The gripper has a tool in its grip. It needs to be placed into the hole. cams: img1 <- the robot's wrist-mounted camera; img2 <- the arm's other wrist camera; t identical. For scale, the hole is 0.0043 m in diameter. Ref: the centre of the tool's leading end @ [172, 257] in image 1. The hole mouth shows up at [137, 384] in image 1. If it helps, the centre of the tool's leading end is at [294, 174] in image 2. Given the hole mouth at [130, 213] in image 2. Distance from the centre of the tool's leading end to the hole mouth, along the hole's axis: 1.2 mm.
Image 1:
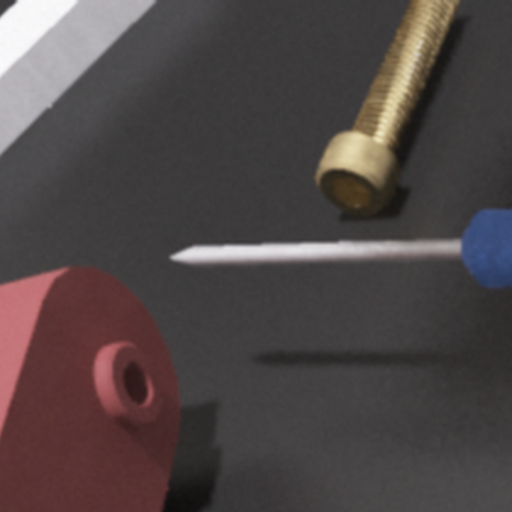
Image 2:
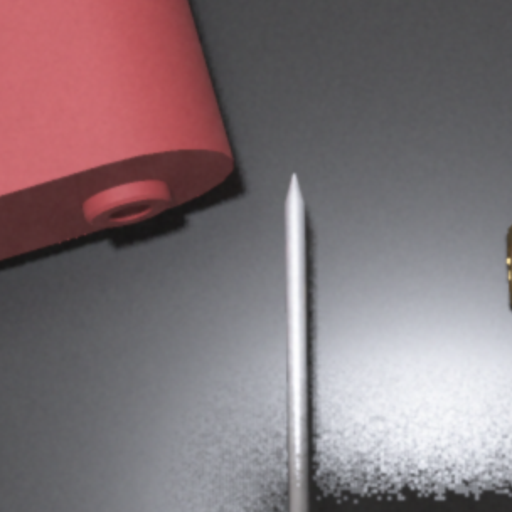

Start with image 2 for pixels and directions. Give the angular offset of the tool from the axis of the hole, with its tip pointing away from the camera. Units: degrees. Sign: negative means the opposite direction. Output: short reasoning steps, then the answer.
If it were straight, the tool would be seen about 75° from end-on
It's seen about 77° from end-on
Its back end leans 77 - 75 = 2° away from the camera, so its tip points towards the camera
So: -2
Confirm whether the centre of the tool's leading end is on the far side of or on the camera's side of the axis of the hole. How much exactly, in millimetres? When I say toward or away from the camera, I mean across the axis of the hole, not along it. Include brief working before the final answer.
Image 2: tip at [294, 174], hole at [130, 213]
Image 1: tip at [172, 257], hole at [137, 384]
Let g be the gap along the axis, d the offset away from image 2's camera, and s the offset to the right in image 2
s ≈ 17.0 mm
In image 2 it looks 0.4 mm out along the axis: 0.97 g + 0.26 d - 0.01 s = 0.4
In image 1 it looks -12.4 mm across the axis (down is positive): 0.77 d - 0.63 s = -12.4
Solving: g = 1.2 mm, d = -2.2 mm
So: 2.2 mm to the camera's side
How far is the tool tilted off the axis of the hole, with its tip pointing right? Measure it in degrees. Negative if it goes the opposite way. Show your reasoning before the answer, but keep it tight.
Tip at [294, 174]
30 mm back along its center line: [298, 472]
If it were straight, that would be at [377, 460]
The difference has a component of 79.3 px left
At about 10.16 px/mm, that's 79.3 / 10.16 = 7.8 mm
Its back end leans asin(7.8 / 30) = 15° that way, so its tip points right
So: +15
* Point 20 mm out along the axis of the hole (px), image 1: [307, 344]
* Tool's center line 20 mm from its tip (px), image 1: [322, 253]
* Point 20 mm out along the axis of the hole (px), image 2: [182, 401]
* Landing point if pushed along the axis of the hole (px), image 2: [290, 162]
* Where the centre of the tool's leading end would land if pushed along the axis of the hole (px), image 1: [163, 260]
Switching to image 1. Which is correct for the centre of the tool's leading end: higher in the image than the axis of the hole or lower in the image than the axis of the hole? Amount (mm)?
11.8 mm higher
